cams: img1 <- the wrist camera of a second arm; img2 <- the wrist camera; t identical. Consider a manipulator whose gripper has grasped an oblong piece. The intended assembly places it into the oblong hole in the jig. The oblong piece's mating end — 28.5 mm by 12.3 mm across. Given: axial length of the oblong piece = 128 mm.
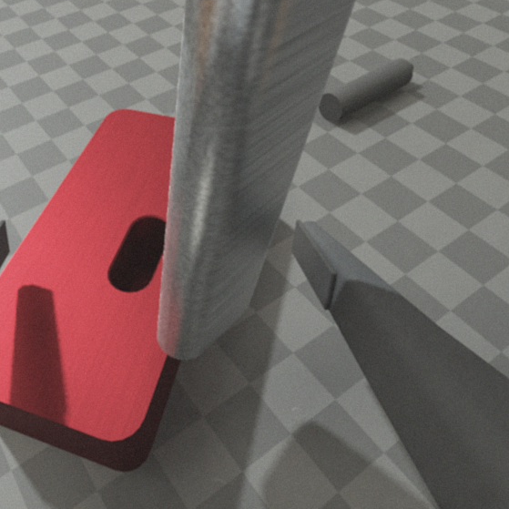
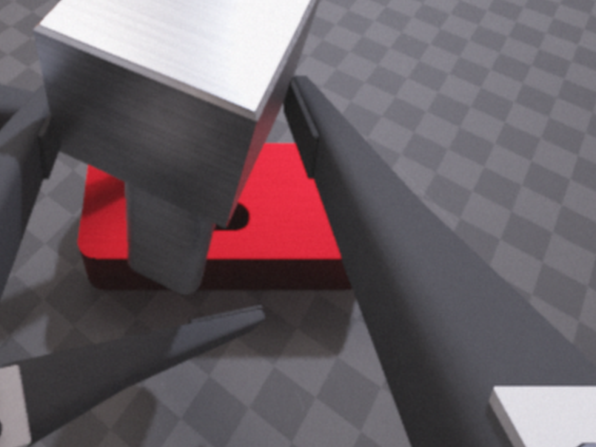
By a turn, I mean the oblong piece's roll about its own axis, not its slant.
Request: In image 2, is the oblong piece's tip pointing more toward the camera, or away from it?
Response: Away
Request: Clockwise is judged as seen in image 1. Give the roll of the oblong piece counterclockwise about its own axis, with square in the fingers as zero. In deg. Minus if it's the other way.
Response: -26
